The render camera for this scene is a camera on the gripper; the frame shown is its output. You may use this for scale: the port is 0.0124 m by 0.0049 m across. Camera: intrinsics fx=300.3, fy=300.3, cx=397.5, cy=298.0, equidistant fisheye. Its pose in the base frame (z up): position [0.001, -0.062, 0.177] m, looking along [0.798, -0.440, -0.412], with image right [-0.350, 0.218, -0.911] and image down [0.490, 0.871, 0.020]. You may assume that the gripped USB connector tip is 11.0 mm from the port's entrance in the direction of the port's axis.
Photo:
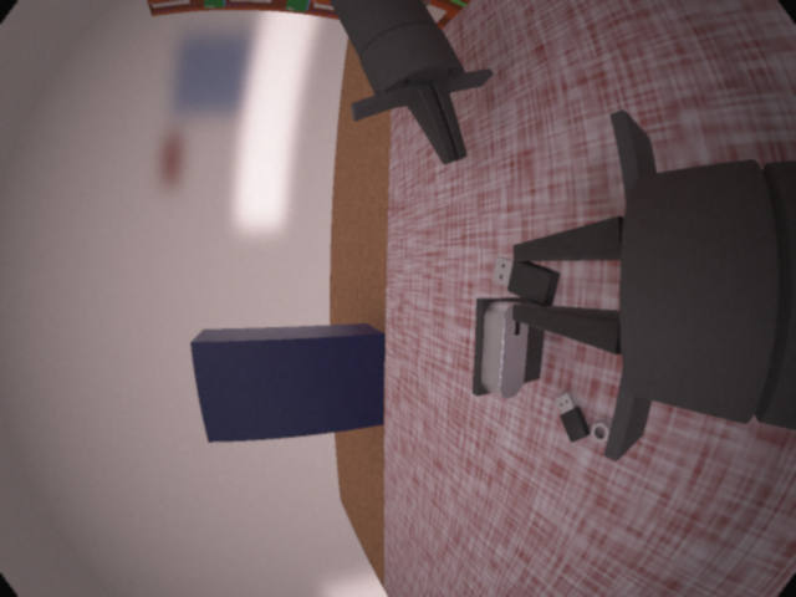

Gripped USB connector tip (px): (497, 268)
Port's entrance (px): (517, 324)
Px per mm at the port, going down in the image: 1.7
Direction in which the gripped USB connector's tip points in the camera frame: [-0.43, -0.32, 0.84]
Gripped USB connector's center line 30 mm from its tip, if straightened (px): (546, 267)
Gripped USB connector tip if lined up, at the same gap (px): (531, 327)
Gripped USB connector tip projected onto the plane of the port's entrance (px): (482, 269)

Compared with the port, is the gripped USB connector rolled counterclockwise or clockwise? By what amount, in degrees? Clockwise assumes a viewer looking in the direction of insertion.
0°

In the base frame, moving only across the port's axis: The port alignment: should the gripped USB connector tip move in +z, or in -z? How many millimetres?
-z, 27.8 mm

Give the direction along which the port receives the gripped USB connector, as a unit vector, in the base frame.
[0.84, -0.54, 0.00]

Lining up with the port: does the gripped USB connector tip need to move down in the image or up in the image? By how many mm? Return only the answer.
Down, 28.5 mm

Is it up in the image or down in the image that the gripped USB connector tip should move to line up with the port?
Down

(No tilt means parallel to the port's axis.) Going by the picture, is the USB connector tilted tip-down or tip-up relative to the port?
tip-up

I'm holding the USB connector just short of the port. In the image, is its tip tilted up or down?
Up

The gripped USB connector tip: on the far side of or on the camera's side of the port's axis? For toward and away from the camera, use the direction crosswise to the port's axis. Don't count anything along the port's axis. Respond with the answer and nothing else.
Camera's side

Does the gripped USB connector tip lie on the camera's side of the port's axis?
Yes

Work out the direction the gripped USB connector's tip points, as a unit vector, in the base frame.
[0.66, -0.75, 0.04]
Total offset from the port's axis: 41.4 mm
